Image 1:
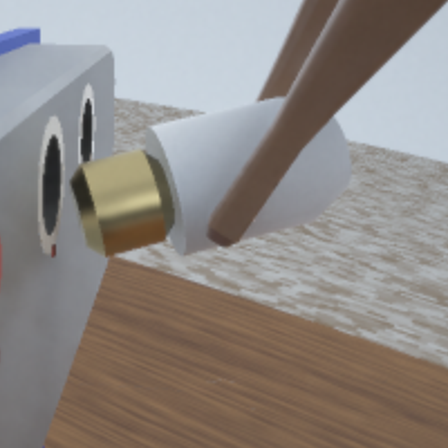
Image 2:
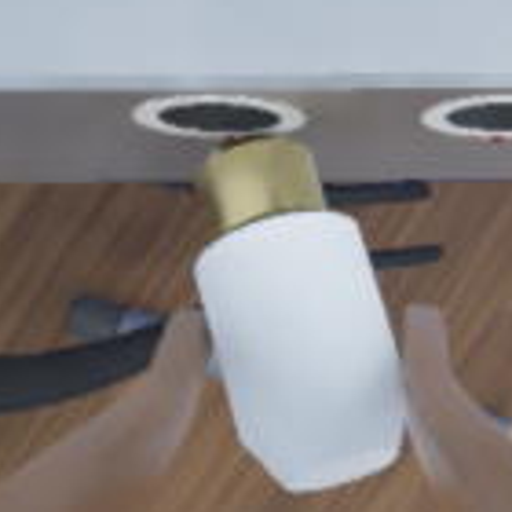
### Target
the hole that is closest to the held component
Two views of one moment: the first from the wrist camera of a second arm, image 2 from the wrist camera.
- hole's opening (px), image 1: x=51, y=185
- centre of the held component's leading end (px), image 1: x=77, y=214
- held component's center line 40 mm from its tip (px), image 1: x=317, y=154
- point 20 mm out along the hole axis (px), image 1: x=186, y=192
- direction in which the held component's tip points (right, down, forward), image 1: [-0.97, 0.26, 0.00]
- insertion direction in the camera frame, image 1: [-0.99, -0.08, 0.15]
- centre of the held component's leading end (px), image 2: x=248, y=155
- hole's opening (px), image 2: x=219, y=118
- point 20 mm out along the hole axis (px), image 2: x=220, y=279
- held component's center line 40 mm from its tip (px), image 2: x=335, y=448
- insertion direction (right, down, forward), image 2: [-0.01, -1.00, 0.07]
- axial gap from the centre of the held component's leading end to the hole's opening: 3.5 mm
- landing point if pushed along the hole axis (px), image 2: x=248, y=128
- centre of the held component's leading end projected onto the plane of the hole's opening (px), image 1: x=55, y=213
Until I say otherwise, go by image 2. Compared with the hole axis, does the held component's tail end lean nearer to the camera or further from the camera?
nearer
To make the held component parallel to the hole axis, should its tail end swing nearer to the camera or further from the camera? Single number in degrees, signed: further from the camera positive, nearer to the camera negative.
16
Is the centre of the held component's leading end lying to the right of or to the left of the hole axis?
right
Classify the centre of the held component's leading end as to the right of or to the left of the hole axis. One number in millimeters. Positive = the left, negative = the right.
-3.6
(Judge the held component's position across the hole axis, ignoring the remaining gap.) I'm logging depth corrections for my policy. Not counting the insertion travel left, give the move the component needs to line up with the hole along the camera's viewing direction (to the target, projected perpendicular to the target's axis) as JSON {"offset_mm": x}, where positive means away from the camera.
{"offset_mm": -4.9}
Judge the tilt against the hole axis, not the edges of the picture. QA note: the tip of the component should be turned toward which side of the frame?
Right
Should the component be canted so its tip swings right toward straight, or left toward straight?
Right
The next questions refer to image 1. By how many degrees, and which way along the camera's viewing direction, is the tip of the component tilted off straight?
12° toward the camera
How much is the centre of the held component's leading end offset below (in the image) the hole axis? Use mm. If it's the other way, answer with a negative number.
4.2
